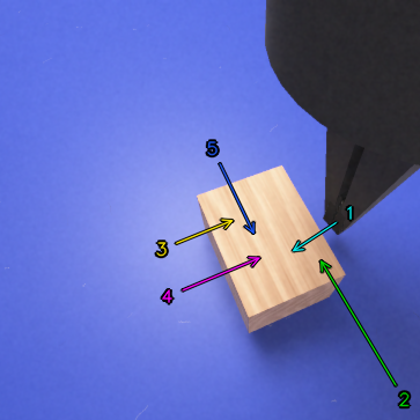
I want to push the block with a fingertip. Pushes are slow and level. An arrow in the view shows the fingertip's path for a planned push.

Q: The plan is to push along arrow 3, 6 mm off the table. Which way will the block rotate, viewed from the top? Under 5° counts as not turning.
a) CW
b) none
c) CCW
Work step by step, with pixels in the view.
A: The push goes from [176, 243] to [231, 220].
In the view, it goes mostly right.
The center of mass is at [265, 248]. Projected to the push's height, it's at [264, 256].
The push's line passes above the center of mass.
Pushing right, above the center of mass, turns it clockwise.
Answer: a
